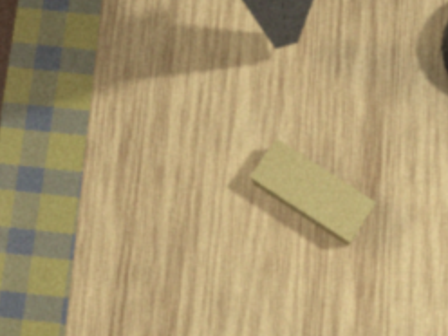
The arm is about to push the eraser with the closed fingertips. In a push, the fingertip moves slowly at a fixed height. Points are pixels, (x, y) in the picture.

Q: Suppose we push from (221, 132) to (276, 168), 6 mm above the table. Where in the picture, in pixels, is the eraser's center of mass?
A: (312, 193)

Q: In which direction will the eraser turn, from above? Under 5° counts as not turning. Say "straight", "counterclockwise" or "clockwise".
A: straight
